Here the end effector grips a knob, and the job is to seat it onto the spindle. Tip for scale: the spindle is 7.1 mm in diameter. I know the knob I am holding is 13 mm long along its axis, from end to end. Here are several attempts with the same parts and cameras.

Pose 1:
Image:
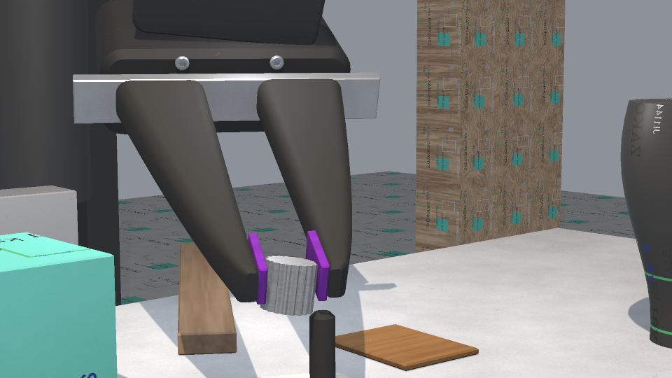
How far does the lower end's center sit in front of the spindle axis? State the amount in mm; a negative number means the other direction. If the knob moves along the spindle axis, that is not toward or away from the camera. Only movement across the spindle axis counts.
2.3
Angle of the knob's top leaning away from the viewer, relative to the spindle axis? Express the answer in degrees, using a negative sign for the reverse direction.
2
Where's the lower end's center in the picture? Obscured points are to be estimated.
x=286, y=309
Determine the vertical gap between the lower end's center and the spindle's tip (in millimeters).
1.2 mm

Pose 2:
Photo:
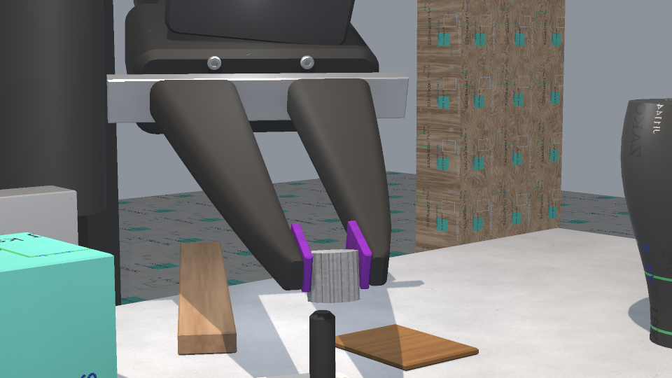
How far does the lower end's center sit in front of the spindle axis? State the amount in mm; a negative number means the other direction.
-0.7
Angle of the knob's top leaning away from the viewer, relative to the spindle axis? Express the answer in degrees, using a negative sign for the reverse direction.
6
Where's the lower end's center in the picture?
x=333, y=300
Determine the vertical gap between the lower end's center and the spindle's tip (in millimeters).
3.0 mm

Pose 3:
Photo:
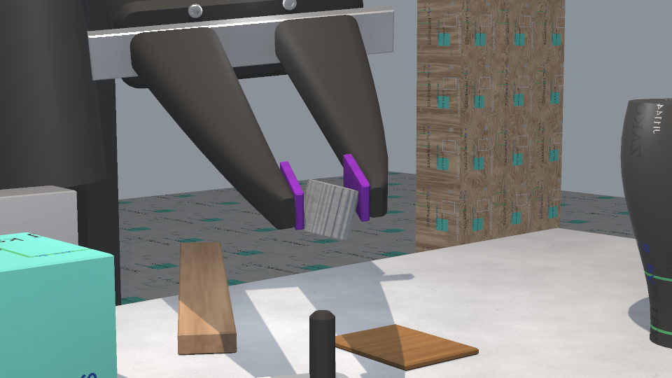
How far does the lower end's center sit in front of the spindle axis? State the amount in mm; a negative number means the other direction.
1.4
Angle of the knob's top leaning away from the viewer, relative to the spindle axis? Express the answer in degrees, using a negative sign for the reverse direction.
6
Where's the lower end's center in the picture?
x=322, y=233
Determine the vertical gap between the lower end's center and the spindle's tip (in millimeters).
21.6 mm

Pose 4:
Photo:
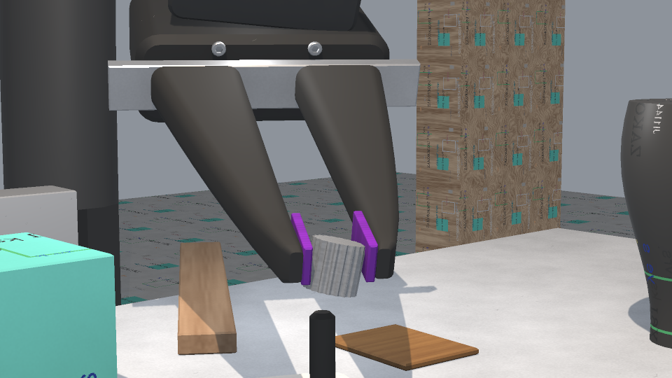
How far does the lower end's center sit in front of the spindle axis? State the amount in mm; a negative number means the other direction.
11.5
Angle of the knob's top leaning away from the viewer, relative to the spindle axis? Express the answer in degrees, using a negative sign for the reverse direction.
3
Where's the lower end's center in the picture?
x=329, y=290
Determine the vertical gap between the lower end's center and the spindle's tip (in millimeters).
8.3 mm

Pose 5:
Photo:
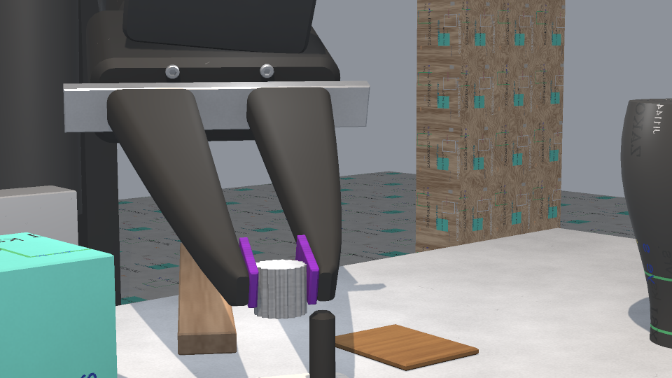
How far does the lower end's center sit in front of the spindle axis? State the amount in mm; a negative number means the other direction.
1.6
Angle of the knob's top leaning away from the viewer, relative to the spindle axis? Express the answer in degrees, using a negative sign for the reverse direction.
0
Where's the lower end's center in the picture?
x=280, y=312
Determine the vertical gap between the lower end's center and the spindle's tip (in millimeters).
0.2 mm

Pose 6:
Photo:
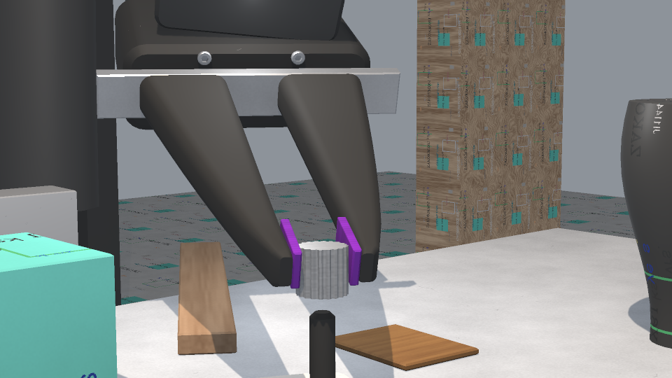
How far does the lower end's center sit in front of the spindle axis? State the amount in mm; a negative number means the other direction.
0.0
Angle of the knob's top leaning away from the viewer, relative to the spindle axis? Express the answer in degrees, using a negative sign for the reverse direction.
0
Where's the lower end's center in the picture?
x=322, y=293
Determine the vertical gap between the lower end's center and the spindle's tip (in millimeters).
4.9 mm

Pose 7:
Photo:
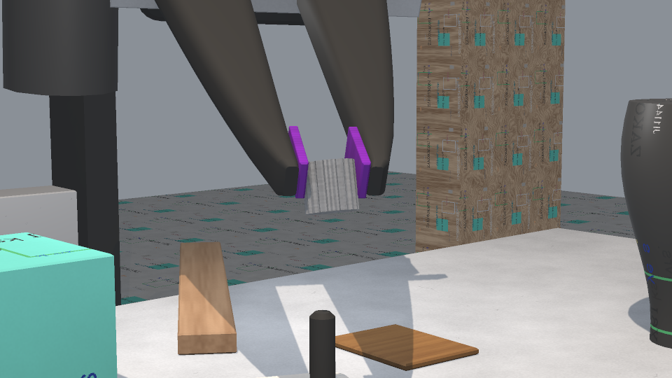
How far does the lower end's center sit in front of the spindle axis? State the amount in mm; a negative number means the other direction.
7.0
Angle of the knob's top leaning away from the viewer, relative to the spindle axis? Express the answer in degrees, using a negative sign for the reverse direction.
11
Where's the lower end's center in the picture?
x=332, y=212
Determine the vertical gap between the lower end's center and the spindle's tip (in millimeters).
28.2 mm
